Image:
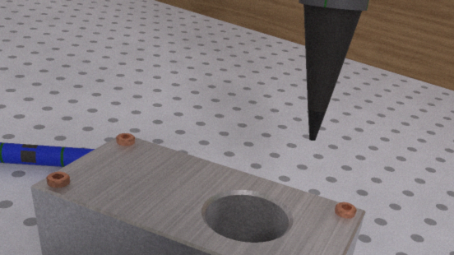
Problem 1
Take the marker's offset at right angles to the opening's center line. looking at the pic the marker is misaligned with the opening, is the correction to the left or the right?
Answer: to the left
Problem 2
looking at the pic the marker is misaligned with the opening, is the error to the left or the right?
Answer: to the right
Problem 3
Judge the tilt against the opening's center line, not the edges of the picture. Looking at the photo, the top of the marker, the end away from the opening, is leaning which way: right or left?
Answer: left
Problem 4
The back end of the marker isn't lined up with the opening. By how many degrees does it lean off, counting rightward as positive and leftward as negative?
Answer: -2°
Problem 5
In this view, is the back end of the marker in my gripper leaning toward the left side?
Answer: Yes
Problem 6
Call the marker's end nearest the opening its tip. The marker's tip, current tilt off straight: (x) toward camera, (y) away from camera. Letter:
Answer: x
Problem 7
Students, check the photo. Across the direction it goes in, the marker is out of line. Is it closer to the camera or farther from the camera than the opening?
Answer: Farther
